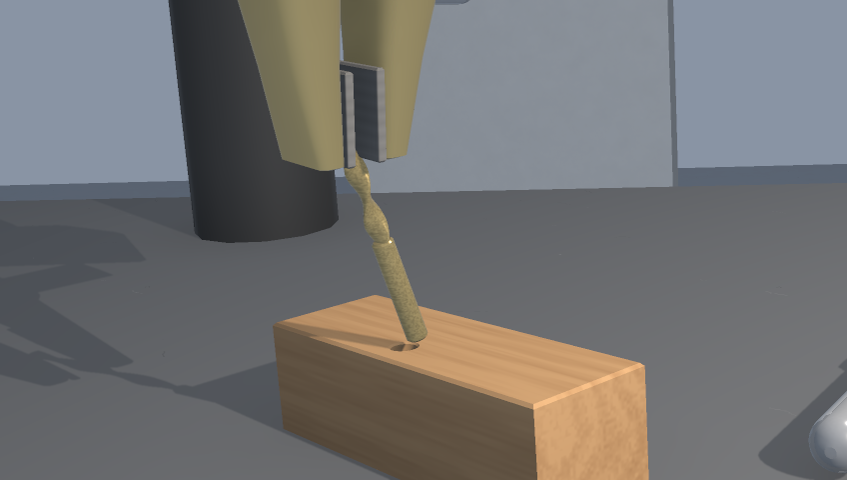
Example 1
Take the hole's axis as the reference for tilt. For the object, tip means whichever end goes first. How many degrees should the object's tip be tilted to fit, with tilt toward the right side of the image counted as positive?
-14°

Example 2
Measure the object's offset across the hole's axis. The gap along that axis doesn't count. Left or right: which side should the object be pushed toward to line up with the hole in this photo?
left

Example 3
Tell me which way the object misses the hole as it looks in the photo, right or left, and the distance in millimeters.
Right, 3.5 millimeters

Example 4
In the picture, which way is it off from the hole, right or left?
right

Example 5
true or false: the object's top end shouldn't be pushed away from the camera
false

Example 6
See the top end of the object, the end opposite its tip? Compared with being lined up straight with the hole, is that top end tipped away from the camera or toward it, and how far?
Toward the camera, 10 degrees.

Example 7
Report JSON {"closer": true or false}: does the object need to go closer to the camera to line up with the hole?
{"closer": false}

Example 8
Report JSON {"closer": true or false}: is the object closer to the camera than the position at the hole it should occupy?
{"closer": true}
